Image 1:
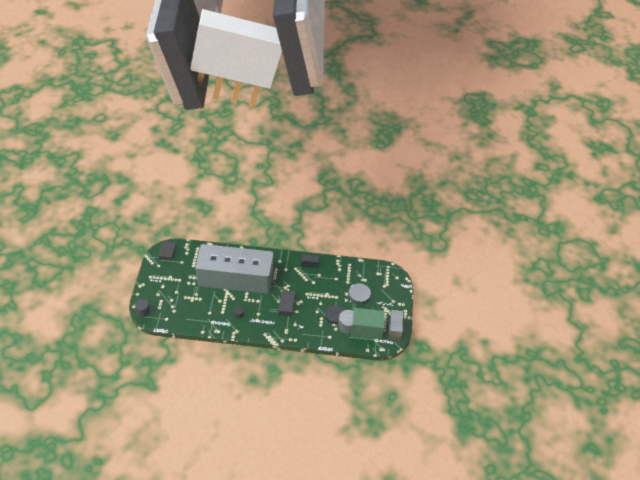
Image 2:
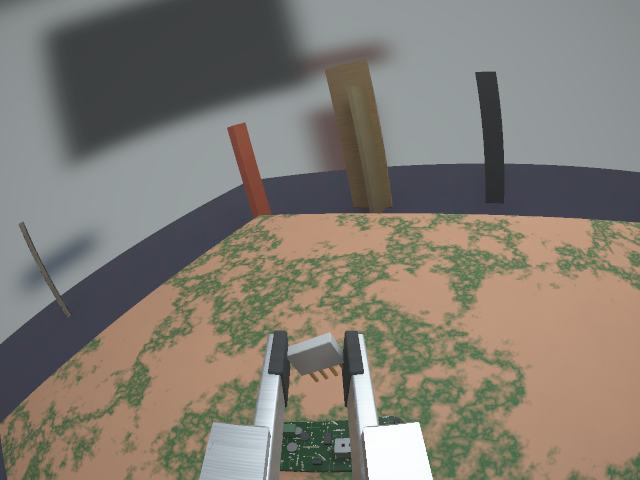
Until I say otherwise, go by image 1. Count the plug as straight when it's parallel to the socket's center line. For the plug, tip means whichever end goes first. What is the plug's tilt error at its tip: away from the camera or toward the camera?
The tip is off by 3° away from the camera.
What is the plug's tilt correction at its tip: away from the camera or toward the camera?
The tip needs 3° toward the camera.
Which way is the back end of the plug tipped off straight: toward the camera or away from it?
The back end is tipped toward the camera.
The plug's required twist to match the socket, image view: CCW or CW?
CW
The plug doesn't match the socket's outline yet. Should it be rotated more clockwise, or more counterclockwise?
It should be rotated more clockwise.
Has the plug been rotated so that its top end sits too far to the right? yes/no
yes
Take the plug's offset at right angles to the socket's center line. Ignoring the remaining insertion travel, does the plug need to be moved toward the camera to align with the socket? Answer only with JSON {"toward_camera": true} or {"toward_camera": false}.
{"toward_camera": false}
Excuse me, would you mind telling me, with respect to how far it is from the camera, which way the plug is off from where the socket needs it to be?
Too near the camera
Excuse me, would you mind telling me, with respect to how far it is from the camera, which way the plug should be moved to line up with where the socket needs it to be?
Farther from the camera
